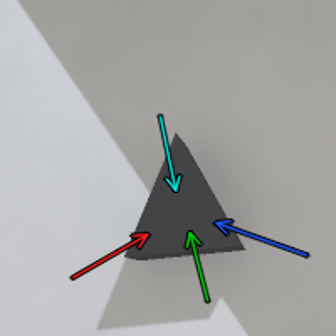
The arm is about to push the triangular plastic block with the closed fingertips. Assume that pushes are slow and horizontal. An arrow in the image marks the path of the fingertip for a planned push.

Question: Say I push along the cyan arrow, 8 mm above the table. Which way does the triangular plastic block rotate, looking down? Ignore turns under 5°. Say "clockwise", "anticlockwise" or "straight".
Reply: clockwise
